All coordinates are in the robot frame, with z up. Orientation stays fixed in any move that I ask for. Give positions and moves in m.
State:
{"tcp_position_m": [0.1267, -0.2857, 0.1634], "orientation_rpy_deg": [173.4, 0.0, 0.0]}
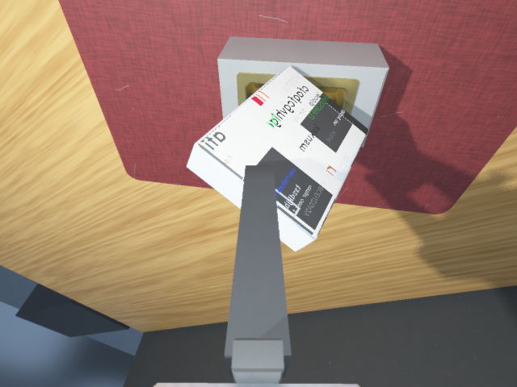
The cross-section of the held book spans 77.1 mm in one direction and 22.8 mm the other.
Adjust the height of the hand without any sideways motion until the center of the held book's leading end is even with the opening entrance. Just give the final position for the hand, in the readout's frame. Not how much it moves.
[0.1267, -0.2857, 0.1489]
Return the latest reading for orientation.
[173.4, 0.0, 0.0]
